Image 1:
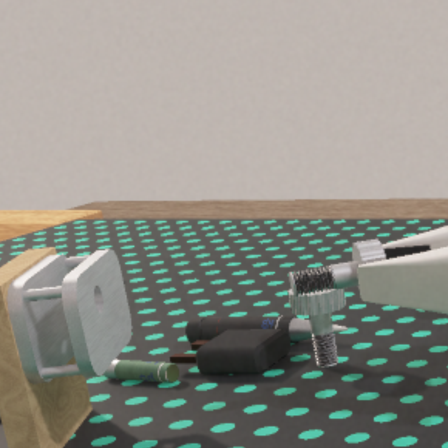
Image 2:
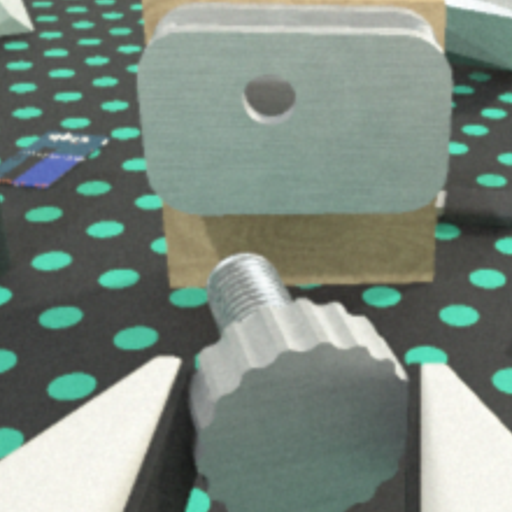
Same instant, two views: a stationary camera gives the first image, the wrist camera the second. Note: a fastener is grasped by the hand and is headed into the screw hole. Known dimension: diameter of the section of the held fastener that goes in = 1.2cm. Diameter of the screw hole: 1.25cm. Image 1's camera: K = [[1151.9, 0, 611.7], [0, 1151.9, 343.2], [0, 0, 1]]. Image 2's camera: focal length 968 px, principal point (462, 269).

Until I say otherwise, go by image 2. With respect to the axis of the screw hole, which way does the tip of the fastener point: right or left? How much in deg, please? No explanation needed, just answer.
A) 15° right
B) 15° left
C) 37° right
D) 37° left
B
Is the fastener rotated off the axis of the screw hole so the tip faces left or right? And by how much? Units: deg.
left, 15°
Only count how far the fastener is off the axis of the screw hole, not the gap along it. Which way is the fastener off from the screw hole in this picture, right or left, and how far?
Left, 2.0 mm
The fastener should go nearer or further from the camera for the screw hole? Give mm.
Nearer, 2.9 mm.
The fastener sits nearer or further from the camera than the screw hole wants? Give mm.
Further, 2.9 mm.
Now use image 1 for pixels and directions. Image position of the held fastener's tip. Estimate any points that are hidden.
(291, 284)
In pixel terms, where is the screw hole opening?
(98, 299)
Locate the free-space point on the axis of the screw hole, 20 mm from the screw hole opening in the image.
(144, 294)
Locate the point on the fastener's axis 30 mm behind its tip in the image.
(356, 273)
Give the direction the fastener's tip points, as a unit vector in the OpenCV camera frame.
[-0.91, 0.19, -0.36]
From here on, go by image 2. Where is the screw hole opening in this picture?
(269, 99)
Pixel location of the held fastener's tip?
(241, 284)
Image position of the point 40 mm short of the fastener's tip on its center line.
(307, 428)
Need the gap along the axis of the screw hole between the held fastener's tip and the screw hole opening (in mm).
85.4 mm
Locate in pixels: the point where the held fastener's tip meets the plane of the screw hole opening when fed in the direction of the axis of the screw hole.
(260, 110)
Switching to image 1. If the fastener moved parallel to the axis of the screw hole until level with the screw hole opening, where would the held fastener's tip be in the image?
(98, 306)
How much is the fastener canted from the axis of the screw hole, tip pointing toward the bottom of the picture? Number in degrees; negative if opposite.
3
